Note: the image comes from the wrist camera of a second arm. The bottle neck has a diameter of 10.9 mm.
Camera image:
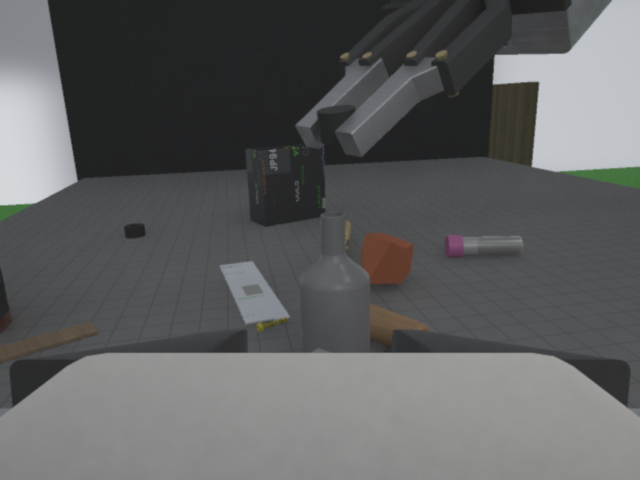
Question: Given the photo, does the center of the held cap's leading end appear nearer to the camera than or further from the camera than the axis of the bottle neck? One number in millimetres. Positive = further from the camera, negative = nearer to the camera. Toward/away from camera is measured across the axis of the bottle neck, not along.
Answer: -1.9
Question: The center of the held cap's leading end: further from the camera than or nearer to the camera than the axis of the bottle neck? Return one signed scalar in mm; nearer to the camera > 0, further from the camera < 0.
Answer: 1.9
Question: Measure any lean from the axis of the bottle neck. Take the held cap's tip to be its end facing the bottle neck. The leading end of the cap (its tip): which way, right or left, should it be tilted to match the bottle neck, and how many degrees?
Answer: Left, 5°
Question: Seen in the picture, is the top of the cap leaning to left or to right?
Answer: left
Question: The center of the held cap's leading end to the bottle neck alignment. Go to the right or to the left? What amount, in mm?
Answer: Left, 3.4 mm
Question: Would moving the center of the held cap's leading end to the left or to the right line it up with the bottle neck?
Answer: Left
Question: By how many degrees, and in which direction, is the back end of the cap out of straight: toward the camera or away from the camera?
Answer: 10°, toward the camera
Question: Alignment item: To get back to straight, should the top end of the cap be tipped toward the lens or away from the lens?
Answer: The top end should be tipped 10° away from the lens.
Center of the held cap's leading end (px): (339, 139)
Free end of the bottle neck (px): (332, 214)
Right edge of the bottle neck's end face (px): (345, 214)
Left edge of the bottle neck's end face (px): (320, 214)
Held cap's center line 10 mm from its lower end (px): (336, 116)
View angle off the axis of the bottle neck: 77 deg
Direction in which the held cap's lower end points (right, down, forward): [0.12, 0.90, 0.43]
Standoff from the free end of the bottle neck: 32.6 mm
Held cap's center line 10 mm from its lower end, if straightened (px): (338, 115)
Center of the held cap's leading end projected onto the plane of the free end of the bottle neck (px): (340, 215)
